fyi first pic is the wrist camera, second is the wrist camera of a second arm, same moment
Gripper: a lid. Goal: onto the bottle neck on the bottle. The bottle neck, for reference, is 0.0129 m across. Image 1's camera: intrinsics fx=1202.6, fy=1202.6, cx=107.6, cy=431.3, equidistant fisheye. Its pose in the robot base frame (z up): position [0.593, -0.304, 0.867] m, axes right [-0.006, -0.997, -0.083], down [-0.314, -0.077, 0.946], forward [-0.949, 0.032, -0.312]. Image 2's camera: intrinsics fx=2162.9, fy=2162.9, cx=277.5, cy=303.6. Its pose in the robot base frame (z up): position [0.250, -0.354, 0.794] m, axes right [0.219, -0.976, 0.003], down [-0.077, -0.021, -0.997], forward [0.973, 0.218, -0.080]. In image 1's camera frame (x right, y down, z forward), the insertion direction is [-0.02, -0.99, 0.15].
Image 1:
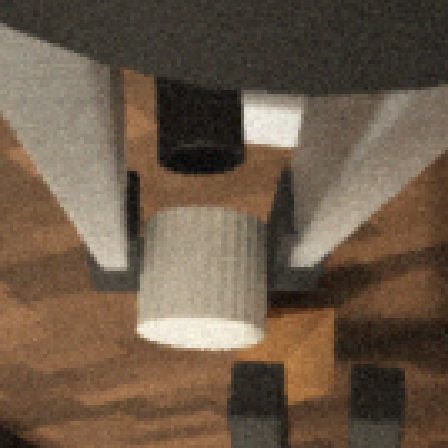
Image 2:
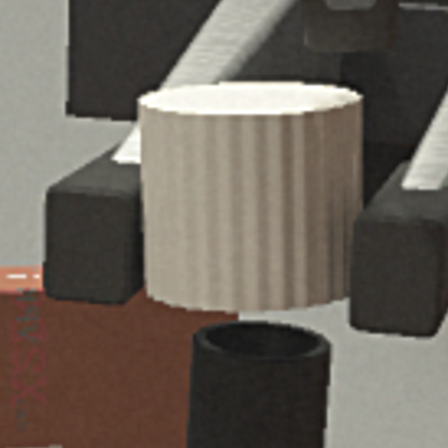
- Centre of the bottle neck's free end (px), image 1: [202, 160]
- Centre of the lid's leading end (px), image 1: [206, 227]
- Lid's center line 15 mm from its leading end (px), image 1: [201, 323]
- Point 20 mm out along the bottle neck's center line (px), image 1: [208, 293]
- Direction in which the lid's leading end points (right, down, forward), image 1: [0.07, -0.99, 0.16]
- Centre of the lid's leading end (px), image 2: [253, 286]
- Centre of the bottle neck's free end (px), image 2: [262, 339]
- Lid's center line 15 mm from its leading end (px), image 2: [250, 115]
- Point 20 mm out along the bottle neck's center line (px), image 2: [277, 125]
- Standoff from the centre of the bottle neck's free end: 7.4 mm
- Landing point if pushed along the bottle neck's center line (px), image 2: [248, 367]
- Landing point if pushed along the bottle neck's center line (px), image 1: [204, 182]
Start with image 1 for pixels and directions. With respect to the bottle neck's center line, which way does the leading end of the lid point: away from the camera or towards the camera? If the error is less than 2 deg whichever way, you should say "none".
none
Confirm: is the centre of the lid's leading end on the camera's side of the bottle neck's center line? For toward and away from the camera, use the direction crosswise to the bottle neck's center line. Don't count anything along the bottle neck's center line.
No
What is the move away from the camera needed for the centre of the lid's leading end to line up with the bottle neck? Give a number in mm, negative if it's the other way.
-9.0
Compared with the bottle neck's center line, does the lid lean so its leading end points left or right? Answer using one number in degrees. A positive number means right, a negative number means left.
5
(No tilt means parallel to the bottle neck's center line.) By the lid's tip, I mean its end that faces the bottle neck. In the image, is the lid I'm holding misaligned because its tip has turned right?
Yes
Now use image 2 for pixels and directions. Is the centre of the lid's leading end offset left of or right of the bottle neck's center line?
Left
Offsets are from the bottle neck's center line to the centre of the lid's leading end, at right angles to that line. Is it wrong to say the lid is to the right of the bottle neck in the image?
Yes
